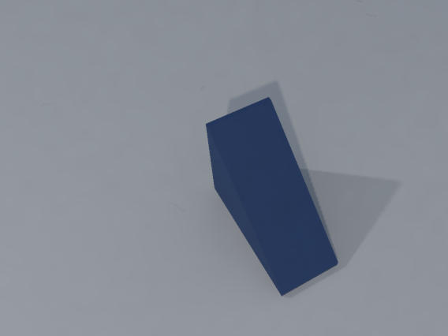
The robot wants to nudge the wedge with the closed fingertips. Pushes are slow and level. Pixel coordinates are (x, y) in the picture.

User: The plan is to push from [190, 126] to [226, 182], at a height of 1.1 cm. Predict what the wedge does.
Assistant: It slides, and turns counterclockwise by about 10° (seen from above).
